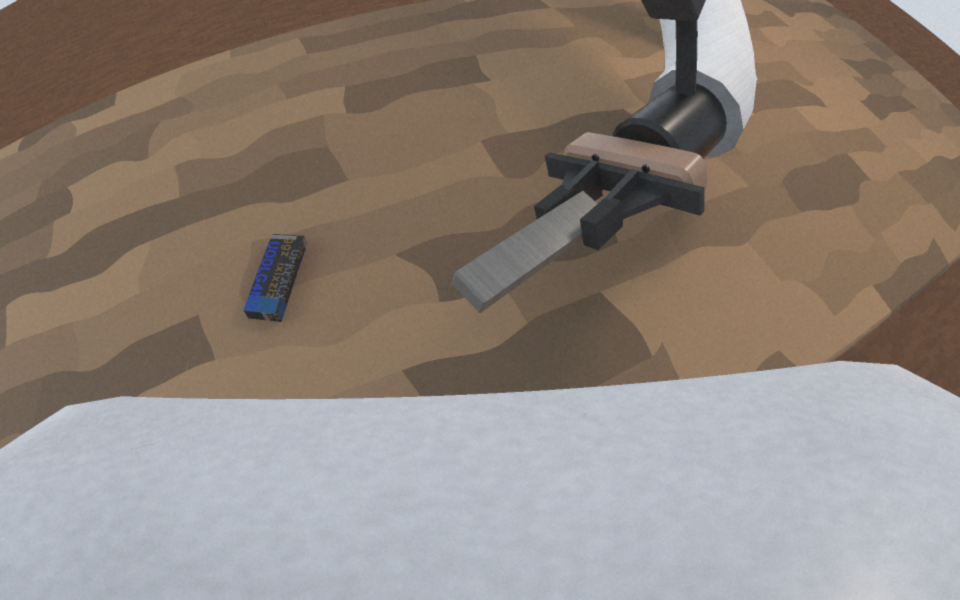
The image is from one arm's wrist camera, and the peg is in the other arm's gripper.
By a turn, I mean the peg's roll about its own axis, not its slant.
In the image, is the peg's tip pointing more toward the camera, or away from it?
toward
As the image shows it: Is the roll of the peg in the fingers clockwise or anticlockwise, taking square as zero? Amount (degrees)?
clockwise, 31°
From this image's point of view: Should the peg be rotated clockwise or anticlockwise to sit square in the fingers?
anticlockwise
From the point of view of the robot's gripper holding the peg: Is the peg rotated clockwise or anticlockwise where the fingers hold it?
anticlockwise
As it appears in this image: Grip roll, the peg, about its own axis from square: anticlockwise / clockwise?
clockwise
